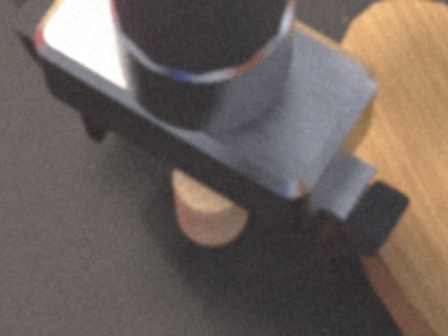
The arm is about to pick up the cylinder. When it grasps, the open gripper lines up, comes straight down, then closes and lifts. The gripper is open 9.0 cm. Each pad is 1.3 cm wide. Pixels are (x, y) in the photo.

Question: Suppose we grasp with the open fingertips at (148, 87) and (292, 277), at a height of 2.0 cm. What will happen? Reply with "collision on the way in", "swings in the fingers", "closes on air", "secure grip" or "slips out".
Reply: secure grip
